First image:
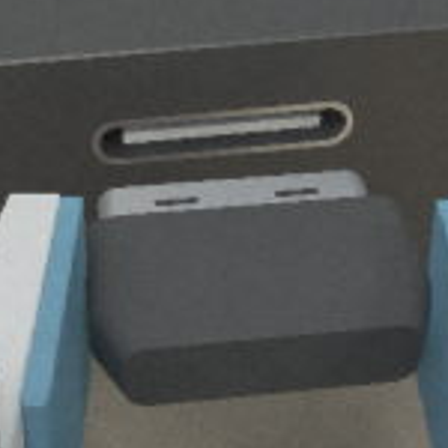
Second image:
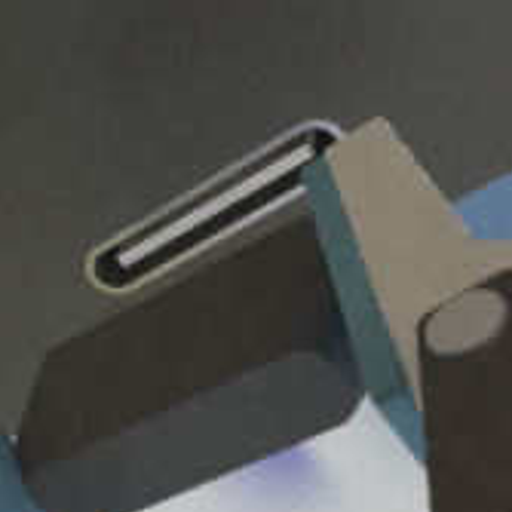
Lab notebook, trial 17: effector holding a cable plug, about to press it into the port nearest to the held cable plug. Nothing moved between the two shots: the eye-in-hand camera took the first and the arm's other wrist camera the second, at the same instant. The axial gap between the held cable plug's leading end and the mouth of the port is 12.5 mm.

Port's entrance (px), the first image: (224, 133)
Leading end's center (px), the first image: (231, 194)
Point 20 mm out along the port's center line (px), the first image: (251, 239)
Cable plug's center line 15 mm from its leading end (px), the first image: (254, 284)
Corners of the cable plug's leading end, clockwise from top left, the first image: (99, 187), (360, 168), (356, 200), (101, 220)
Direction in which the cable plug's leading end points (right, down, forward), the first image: [-0.13, -0.58, 0.80]
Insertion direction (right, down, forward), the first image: [-0.13, -0.58, 0.81]
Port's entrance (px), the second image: (210, 212)
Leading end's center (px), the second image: (210, 275)
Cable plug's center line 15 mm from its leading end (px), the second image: (195, 366)
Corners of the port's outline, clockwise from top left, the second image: (86, 261), (320, 120), (347, 158), (113, 293)
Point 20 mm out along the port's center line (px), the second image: (191, 319)
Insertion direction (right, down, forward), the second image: [0.16, -0.61, 0.77]
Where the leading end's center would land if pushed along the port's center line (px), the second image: (221, 211)
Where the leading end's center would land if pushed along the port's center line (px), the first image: (215, 130)
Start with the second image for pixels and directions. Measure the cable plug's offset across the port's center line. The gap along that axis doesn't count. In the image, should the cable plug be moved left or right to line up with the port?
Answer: Left
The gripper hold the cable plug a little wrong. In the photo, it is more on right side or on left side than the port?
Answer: Right side
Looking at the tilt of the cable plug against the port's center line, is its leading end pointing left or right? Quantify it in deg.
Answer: 0°
